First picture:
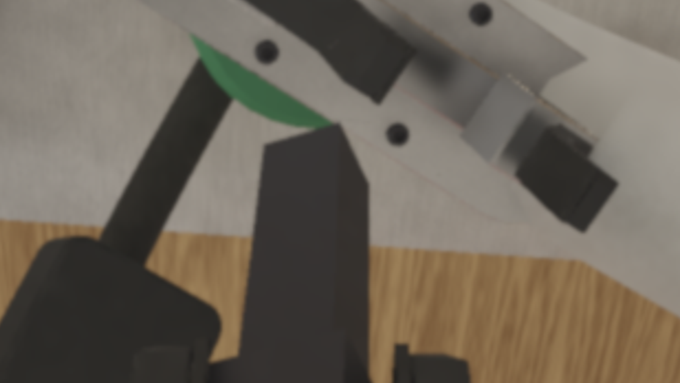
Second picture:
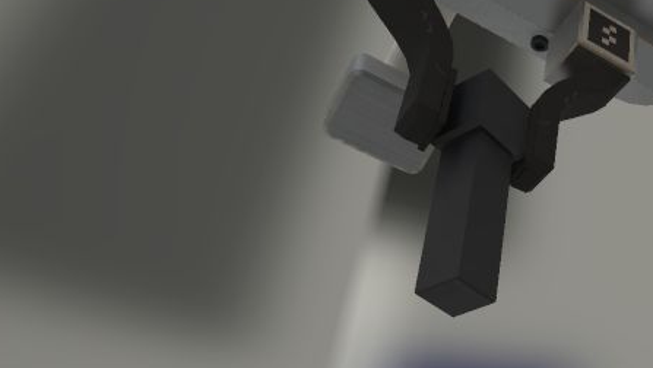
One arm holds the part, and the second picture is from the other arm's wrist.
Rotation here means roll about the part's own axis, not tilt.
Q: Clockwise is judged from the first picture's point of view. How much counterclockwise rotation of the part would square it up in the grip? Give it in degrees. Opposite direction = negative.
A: -22.8

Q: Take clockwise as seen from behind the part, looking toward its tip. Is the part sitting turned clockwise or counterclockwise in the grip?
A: Counterclockwise

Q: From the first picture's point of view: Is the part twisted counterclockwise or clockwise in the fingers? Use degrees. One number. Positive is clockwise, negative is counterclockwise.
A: -22.8

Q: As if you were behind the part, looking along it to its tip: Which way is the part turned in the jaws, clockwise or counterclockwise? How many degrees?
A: Counterclockwise, 22.8°

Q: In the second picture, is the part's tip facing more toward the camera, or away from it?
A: Toward
